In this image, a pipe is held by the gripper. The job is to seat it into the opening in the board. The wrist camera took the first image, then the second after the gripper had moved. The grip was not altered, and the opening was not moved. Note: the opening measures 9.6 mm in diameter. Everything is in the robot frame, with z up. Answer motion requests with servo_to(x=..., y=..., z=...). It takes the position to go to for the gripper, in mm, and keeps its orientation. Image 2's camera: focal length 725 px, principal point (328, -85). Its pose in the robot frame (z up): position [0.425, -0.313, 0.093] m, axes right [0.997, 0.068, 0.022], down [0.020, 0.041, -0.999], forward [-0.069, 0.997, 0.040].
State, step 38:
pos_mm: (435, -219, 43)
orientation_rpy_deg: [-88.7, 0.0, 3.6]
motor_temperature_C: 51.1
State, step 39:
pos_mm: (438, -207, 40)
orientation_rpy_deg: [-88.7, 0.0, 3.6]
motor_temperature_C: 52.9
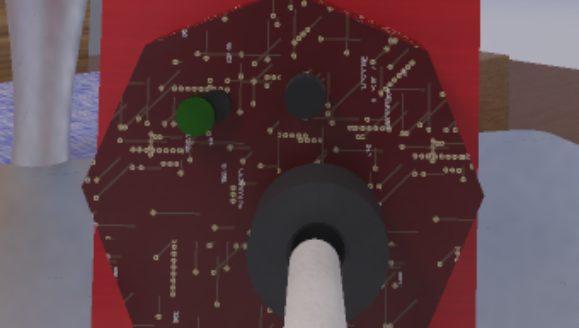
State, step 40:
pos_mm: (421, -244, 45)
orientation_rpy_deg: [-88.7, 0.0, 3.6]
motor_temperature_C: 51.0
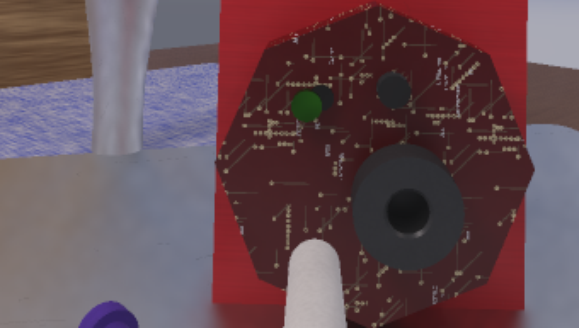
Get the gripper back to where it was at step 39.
servo_to(x=438, y=-207, z=40)
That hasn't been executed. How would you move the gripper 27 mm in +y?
servo_to(x=421, y=-217, z=45)
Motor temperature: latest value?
51.0 C
